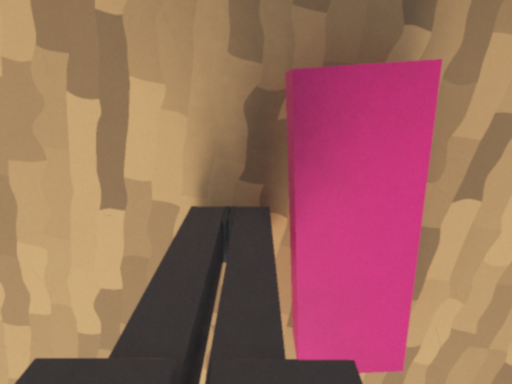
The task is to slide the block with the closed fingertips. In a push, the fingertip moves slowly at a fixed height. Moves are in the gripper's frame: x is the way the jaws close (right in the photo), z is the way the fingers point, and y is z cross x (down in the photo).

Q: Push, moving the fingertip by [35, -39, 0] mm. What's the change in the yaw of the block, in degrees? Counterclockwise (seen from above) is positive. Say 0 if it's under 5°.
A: -24
